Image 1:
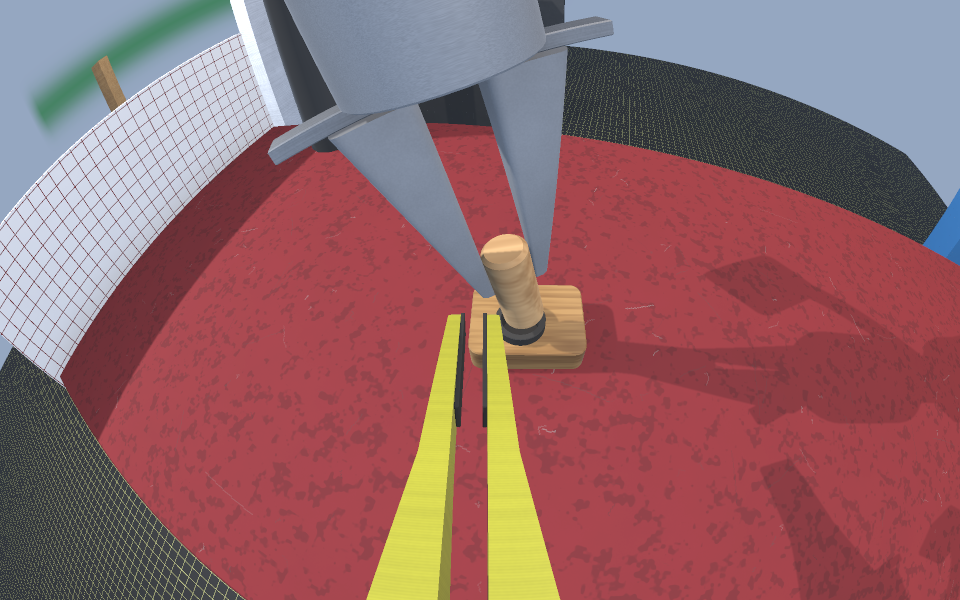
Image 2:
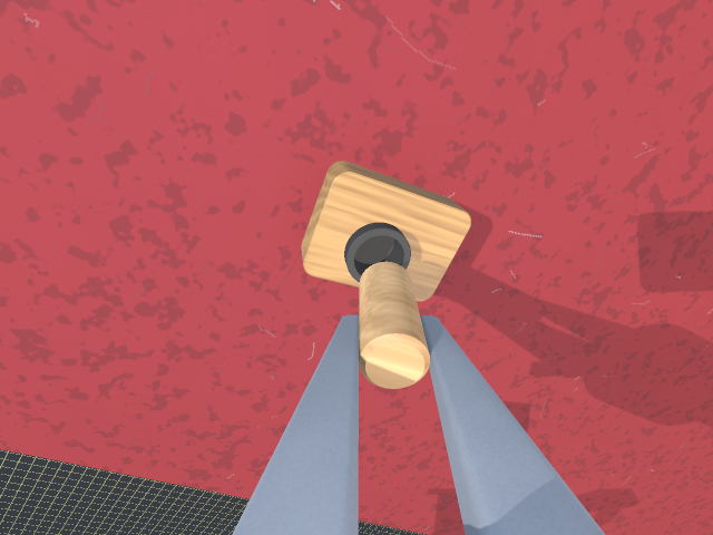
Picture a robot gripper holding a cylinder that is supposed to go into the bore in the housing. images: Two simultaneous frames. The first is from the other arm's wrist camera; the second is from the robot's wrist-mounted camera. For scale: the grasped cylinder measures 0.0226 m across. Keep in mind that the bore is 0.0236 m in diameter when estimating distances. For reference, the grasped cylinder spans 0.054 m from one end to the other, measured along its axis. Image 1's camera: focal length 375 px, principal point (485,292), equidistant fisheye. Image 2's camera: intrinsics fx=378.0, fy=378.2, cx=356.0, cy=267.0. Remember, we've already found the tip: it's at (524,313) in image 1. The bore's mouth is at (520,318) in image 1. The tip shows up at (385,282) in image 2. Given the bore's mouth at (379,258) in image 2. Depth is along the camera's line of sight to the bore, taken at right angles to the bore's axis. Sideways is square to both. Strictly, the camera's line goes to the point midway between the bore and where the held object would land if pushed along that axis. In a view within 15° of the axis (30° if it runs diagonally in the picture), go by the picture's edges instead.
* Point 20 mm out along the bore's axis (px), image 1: (520,297)
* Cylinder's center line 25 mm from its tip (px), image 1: (515,286)
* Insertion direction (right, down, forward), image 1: [0.07, 0.62, 0.78]
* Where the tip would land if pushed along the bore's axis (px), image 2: (378,269)
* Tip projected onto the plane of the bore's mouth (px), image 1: (523,325)

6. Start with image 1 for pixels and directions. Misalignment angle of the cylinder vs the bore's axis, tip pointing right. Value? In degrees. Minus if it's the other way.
11

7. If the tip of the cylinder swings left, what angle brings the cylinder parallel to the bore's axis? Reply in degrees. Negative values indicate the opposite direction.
11

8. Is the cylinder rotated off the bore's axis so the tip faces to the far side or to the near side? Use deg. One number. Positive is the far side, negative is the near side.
1

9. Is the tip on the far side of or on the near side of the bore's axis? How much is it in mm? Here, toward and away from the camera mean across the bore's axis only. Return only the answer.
5 mm to the near side

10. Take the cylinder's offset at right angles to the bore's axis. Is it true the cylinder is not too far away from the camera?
Yes

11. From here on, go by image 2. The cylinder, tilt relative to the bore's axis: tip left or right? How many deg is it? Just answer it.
9 degrees right
